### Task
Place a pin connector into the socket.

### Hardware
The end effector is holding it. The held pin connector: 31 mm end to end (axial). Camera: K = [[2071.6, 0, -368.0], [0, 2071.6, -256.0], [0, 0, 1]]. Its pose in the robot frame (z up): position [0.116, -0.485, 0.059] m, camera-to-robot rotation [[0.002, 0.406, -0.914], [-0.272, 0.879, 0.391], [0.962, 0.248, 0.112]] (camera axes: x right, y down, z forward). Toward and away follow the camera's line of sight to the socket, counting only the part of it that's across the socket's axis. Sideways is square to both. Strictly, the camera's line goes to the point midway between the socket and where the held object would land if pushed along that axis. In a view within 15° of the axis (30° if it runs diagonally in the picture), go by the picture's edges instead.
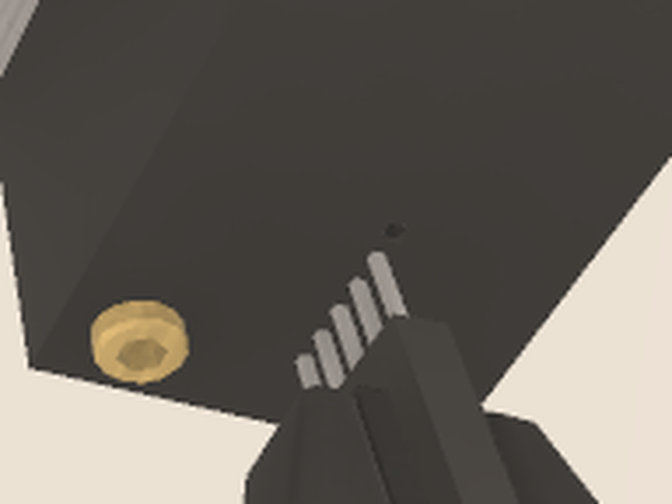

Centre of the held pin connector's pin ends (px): [339, 308]
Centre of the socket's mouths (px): [358, 286]
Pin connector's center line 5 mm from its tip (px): [361, 374]
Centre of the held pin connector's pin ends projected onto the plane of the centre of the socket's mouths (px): [323, 260]
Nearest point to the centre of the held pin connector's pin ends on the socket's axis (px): [374, 334]
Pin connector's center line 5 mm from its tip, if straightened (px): [359, 372]

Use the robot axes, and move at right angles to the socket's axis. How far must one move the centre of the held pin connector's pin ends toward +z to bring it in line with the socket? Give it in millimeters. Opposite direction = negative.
3.1

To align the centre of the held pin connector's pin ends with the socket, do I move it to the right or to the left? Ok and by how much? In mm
1.6 mm right

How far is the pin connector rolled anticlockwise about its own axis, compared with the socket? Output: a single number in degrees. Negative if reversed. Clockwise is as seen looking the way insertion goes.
1

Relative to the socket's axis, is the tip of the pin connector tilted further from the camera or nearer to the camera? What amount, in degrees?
4 deg nearer

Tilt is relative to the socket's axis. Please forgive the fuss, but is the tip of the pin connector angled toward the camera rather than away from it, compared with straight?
Yes

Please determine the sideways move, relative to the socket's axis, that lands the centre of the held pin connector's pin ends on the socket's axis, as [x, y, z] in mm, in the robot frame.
[-0.2, 1.4, 3.1]

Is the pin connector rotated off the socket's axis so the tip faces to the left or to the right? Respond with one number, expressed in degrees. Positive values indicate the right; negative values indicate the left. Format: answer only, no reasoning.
-1

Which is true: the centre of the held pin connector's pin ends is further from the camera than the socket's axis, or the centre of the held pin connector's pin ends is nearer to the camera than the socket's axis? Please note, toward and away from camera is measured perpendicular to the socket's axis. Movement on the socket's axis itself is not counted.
Nearer

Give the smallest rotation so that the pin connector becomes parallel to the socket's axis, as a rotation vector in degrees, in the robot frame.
[0, 3, -2]

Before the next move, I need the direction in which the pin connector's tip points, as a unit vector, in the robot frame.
[-0.98, -0.19, -0.05]
